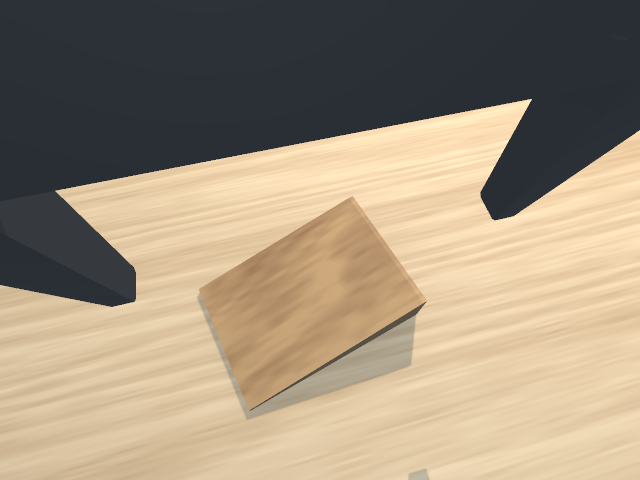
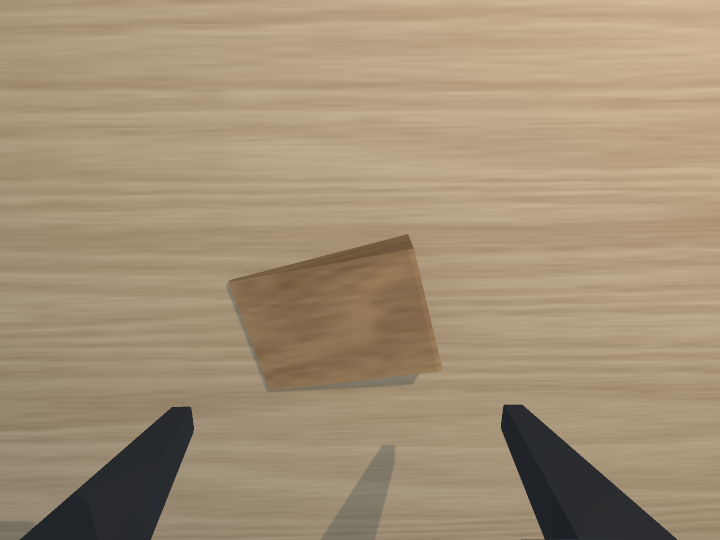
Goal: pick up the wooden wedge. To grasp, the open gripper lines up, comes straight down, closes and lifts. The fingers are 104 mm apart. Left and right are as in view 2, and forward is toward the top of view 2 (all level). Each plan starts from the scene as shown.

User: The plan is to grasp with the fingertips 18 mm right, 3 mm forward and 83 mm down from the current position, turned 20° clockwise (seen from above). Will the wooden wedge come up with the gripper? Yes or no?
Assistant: No

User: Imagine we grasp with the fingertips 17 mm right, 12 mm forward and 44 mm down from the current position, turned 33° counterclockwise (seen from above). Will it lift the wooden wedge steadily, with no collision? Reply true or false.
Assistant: false

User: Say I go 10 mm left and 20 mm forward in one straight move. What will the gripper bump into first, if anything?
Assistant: Nothing

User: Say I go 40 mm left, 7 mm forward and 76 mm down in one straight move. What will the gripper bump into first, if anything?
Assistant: The wooden wedge

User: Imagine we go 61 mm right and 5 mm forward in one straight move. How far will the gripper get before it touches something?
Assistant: All the way
